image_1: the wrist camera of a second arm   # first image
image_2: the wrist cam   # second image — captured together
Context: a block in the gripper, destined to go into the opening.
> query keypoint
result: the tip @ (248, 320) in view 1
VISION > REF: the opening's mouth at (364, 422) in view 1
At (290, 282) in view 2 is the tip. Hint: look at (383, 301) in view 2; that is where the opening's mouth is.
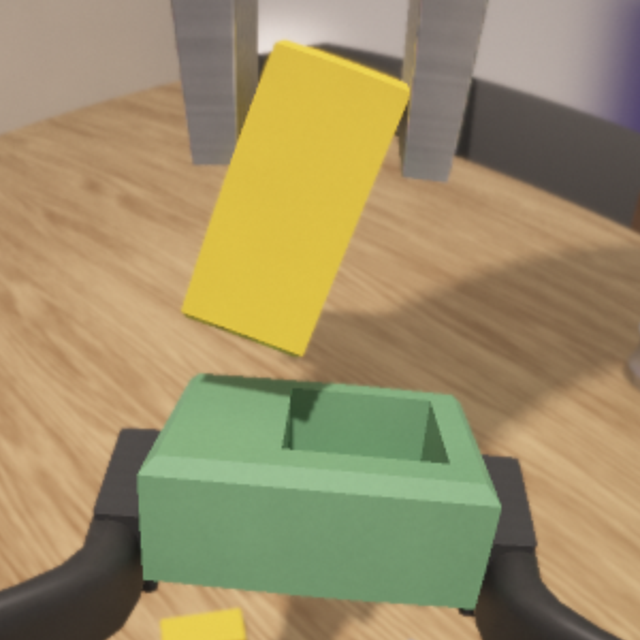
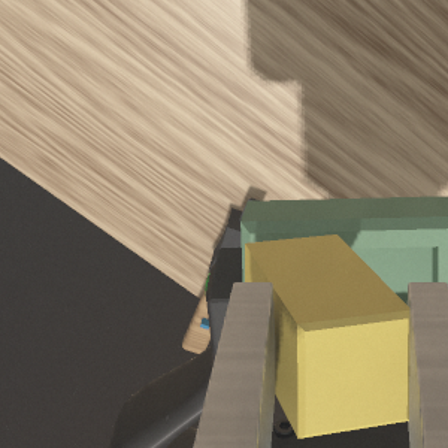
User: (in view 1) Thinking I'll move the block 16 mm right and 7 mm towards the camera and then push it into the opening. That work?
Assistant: No. Swing the block's tail end 17° left and 2° away from the camera, pivoting on its tip. Then make that move, and slide it straight in.
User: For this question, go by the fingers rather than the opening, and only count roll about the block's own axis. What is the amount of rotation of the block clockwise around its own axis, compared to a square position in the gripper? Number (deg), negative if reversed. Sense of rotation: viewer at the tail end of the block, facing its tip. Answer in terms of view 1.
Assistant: 0
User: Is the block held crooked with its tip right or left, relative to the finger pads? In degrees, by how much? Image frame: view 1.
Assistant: left, 17°
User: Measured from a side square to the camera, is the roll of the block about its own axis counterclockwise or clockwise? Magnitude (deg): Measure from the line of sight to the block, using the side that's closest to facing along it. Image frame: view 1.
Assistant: clockwise, 2°
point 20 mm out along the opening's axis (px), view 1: (381, 264)
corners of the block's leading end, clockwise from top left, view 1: (209, 289), (302, 324), (294, 357), (186, 317)
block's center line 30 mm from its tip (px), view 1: (331, 101)
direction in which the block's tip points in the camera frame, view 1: [-0.34, 0.79, 0.51]
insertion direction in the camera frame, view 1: [-0.06, 0.87, 0.50]
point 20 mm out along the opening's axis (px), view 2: (390, 347)
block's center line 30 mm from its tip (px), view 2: (345, 360)
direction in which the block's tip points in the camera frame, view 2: [-0.30, -0.13, 0.95]
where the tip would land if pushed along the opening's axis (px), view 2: (293, 263)
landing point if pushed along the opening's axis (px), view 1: (245, 390)
